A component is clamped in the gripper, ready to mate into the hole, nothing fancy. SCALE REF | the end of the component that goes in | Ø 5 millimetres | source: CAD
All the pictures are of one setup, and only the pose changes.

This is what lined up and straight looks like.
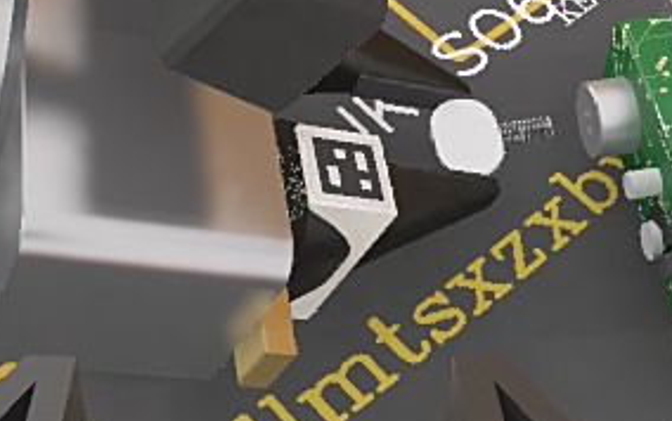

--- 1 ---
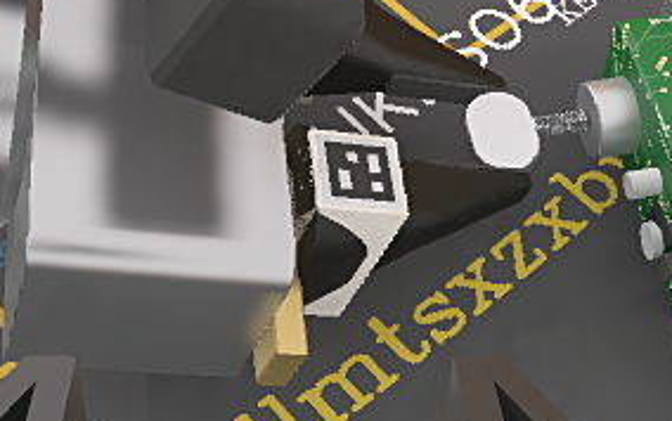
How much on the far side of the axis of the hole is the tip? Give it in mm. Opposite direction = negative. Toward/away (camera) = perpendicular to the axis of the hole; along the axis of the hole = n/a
0.2
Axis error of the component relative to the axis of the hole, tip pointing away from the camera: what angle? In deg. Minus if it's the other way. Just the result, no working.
0

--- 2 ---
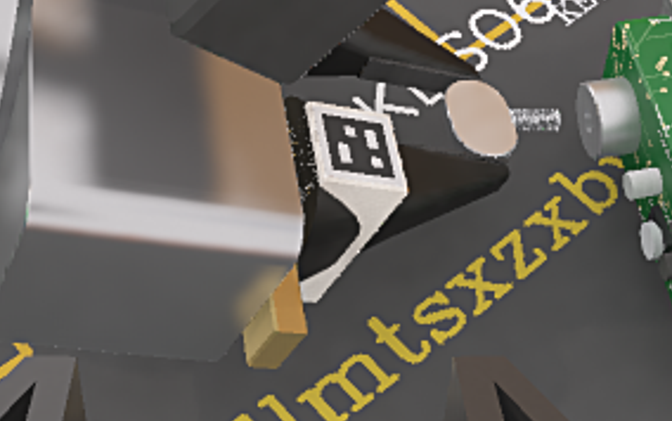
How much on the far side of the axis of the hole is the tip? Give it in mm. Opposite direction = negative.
1.2
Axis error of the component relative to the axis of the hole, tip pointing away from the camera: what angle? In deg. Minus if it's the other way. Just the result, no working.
14

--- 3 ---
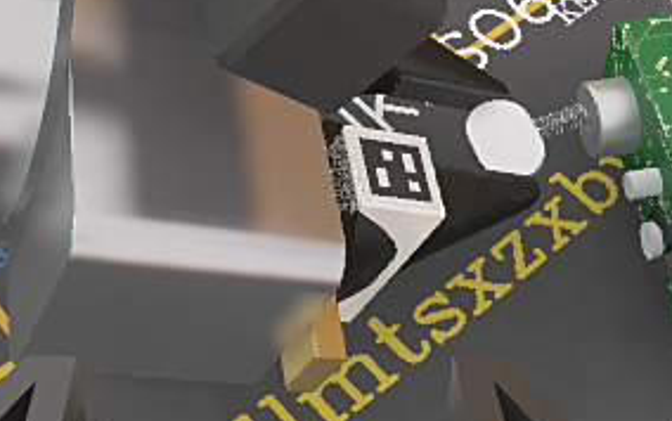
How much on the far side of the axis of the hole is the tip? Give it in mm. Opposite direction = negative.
-2.2
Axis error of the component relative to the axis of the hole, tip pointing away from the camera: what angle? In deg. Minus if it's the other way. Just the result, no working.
1

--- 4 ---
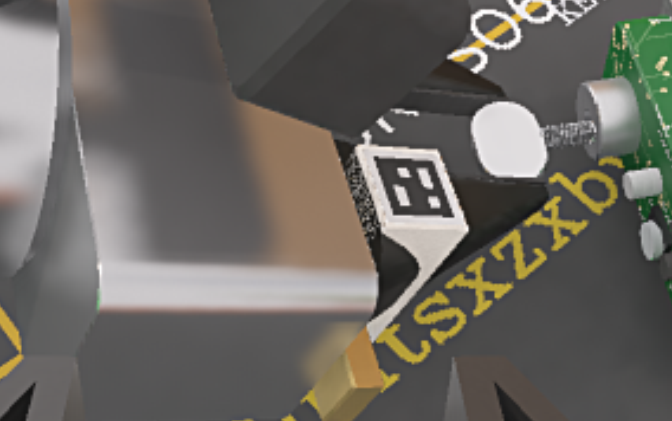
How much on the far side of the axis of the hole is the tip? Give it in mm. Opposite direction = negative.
-7.7
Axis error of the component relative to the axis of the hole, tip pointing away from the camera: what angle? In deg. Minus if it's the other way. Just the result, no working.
0

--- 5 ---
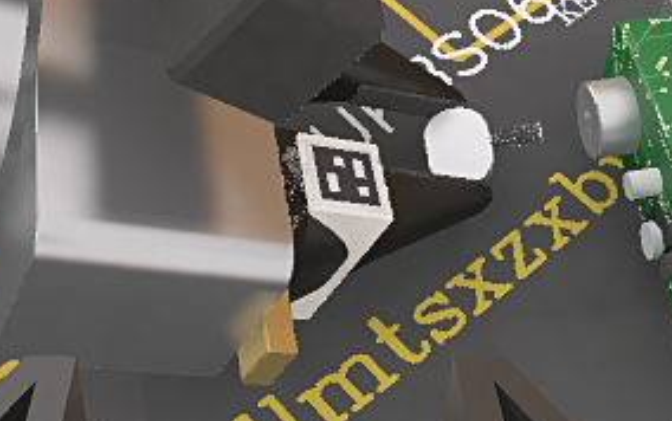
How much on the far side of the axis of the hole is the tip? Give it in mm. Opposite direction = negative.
6.6
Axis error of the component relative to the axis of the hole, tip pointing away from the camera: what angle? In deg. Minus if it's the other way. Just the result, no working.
-10

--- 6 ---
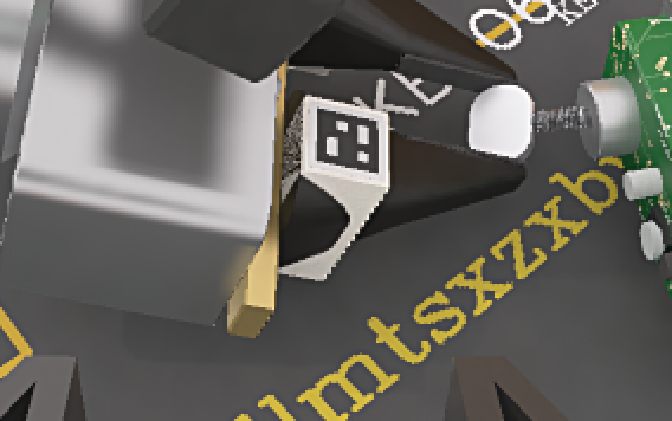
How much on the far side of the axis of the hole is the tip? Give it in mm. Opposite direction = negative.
-1.3
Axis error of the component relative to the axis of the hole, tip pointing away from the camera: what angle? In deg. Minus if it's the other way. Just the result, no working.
-25
